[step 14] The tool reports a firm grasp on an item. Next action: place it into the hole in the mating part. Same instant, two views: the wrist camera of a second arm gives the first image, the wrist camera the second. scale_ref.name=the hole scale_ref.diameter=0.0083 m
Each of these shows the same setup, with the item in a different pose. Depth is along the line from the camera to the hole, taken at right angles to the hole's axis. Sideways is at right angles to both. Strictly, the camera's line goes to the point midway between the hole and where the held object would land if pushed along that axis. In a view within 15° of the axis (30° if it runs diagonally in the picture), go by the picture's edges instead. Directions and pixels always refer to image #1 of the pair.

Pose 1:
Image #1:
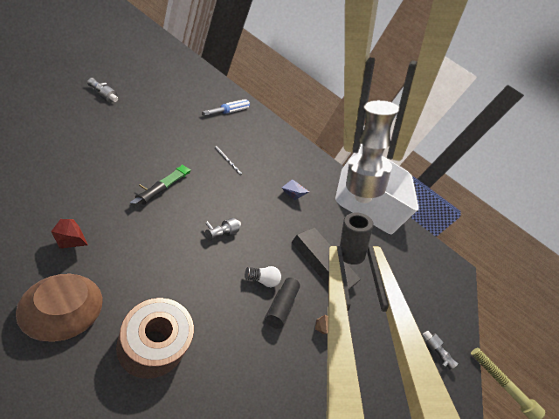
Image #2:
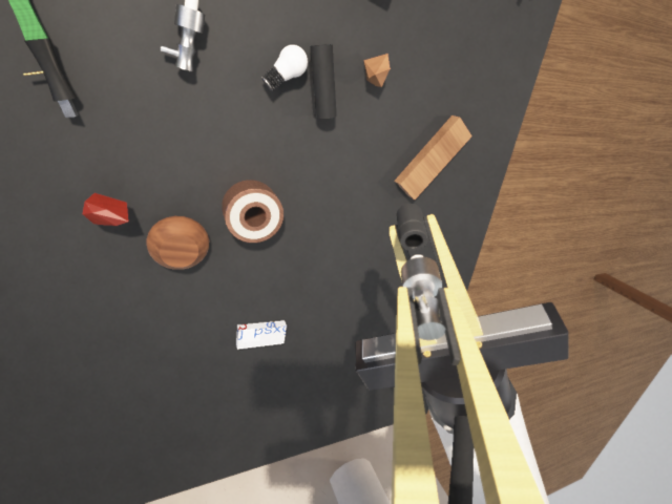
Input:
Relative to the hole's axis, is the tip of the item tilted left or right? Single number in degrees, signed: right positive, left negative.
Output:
0
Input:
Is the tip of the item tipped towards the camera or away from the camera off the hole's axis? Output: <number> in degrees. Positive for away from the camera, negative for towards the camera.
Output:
0
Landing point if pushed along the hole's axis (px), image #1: (358, 221)
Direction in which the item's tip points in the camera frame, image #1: [0.03, 0.75, 0.66]

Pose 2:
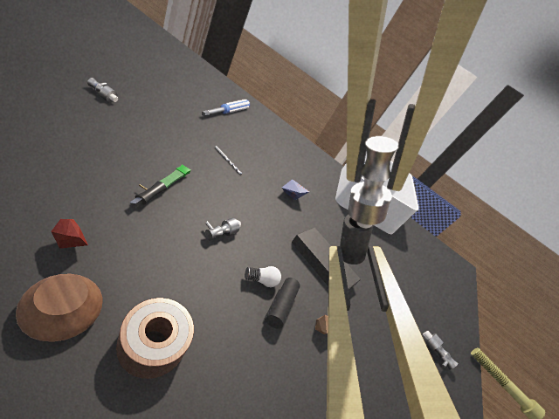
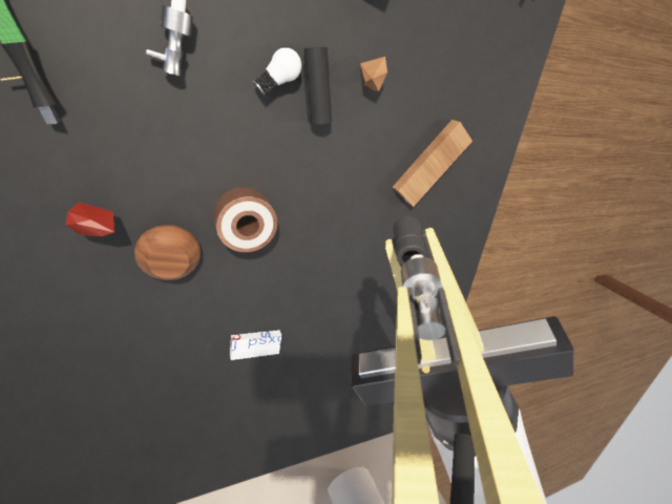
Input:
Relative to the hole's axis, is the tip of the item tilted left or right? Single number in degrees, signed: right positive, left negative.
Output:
0
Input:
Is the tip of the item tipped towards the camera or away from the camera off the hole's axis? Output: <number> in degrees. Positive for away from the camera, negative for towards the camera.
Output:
0
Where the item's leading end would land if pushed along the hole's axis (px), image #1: (364, 224)
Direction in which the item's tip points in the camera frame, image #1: [0.03, 0.75, 0.66]

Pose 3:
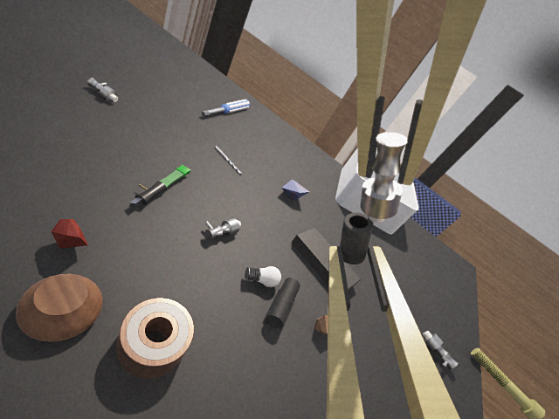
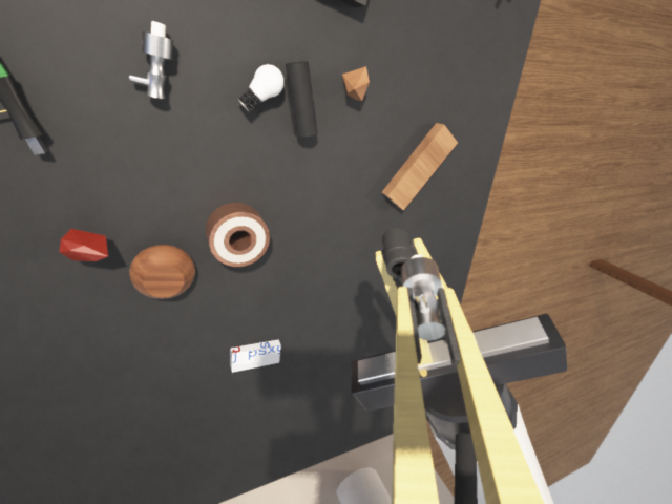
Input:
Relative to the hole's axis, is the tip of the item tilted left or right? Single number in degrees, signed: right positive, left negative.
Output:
3
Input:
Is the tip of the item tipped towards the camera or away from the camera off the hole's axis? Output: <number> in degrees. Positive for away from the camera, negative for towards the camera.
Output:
0
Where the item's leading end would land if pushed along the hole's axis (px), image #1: (376, 218)
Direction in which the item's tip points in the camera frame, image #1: [0.07, 0.76, 0.65]

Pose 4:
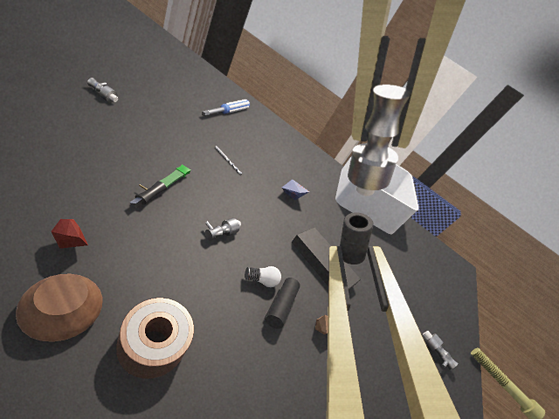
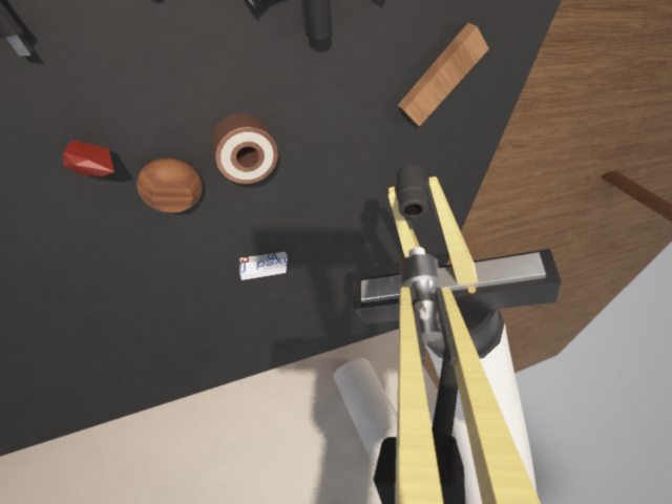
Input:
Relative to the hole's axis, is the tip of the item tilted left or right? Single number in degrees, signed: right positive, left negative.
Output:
-3
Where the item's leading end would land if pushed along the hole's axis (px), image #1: (357, 227)
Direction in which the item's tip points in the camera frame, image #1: [-0.02, 0.74, 0.67]

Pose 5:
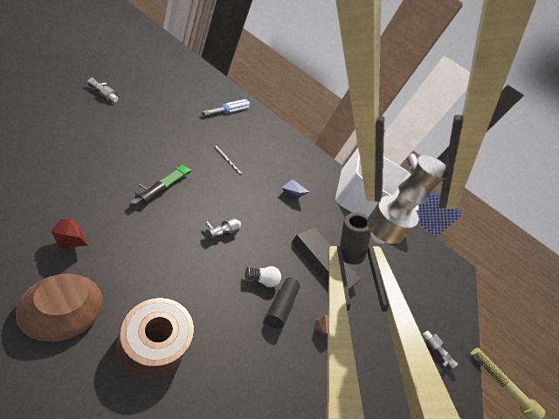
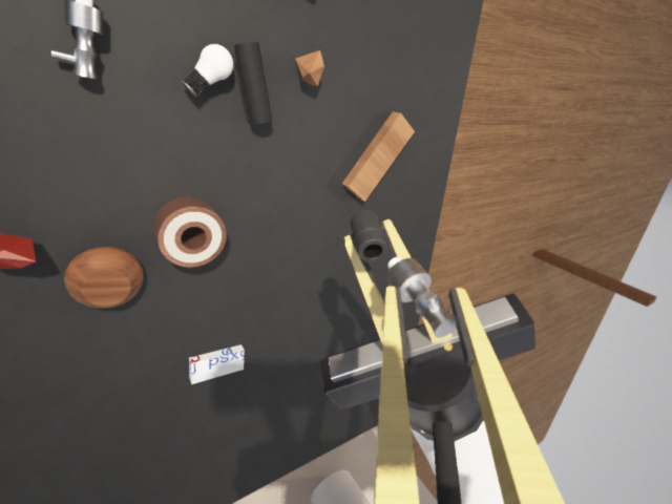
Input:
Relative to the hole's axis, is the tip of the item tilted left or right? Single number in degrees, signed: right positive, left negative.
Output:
-16
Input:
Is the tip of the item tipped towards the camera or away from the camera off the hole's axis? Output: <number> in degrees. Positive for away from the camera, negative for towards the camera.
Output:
0
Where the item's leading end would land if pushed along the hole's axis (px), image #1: (377, 238)
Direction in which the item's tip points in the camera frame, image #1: [-0.23, 0.65, 0.72]

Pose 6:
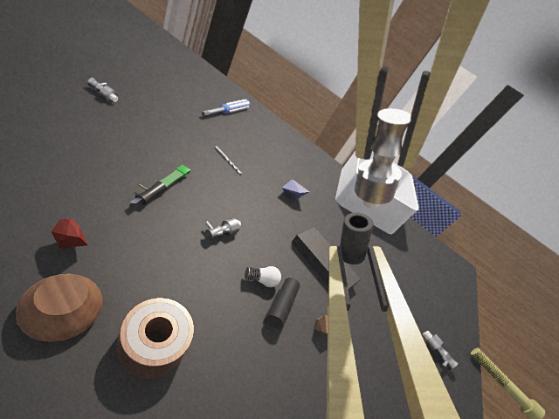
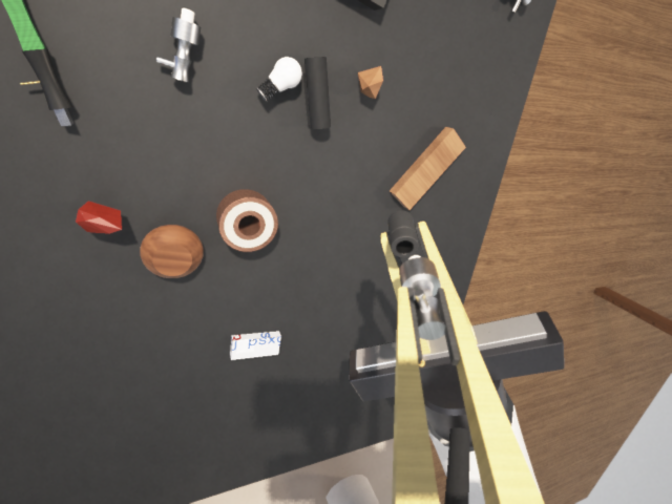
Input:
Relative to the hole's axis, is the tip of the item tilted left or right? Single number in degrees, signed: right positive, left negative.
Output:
-2
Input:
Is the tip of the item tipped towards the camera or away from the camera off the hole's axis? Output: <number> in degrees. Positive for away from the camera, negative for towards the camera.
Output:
1
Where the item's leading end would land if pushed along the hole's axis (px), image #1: (366, 222)
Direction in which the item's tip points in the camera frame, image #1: [0.00, 0.73, 0.69]
